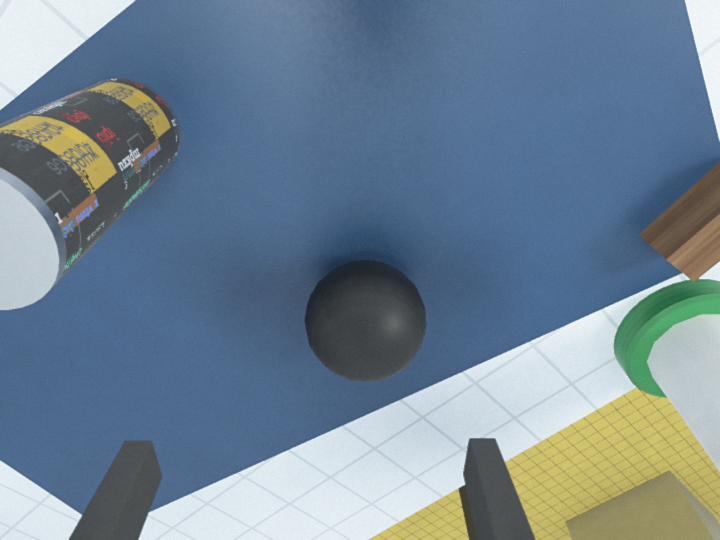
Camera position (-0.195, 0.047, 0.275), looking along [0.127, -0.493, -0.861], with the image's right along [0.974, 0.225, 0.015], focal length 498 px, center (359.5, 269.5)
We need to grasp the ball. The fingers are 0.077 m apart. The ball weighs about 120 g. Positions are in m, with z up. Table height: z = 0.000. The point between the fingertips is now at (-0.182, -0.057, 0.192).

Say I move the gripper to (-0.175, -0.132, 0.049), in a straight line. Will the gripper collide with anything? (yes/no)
yes

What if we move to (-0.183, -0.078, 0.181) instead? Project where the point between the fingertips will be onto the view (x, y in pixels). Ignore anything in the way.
(298, 472)

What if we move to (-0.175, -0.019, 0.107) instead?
(365, 196)
